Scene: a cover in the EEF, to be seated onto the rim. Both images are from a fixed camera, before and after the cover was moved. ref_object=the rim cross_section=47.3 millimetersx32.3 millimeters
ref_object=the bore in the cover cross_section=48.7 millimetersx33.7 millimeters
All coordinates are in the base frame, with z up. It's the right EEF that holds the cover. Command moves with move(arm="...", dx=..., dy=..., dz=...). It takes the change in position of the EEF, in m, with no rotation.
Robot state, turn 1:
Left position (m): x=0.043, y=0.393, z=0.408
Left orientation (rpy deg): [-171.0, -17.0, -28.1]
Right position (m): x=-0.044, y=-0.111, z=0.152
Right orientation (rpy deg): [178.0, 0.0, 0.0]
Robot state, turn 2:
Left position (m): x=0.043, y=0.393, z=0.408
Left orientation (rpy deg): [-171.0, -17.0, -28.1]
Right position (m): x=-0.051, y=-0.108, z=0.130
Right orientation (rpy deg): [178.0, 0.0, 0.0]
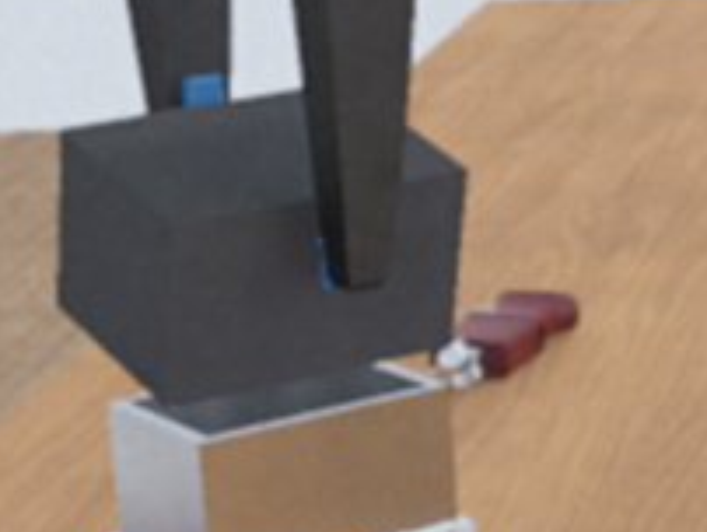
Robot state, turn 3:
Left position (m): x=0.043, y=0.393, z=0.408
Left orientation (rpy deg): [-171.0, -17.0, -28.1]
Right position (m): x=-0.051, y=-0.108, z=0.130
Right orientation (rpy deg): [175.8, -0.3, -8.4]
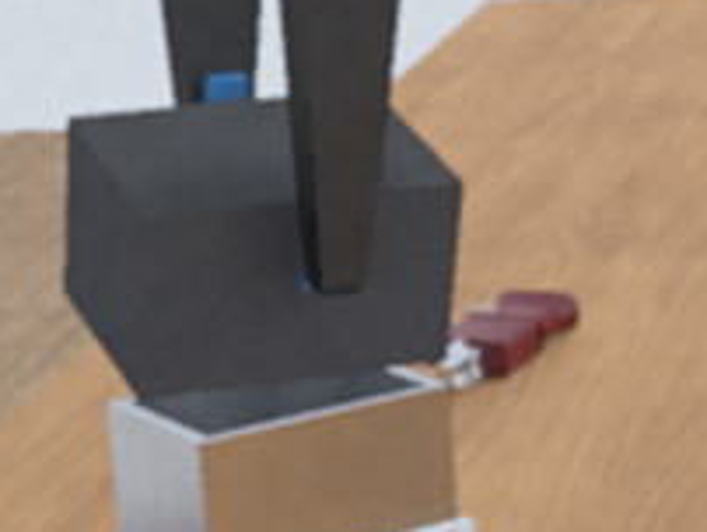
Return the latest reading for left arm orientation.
[-171.0, -17.0, -28.1]
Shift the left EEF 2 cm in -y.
move(arm="left", dx=0.000, dy=-0.020, dz=0.000)
